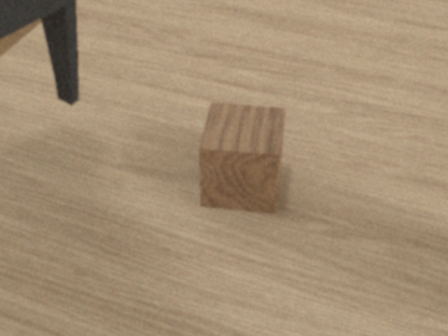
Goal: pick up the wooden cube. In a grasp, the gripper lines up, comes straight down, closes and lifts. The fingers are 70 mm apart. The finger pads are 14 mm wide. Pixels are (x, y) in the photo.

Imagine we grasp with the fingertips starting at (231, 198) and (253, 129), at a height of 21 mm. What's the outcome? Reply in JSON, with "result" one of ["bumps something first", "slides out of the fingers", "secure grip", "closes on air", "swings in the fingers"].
{"result": "secure grip"}
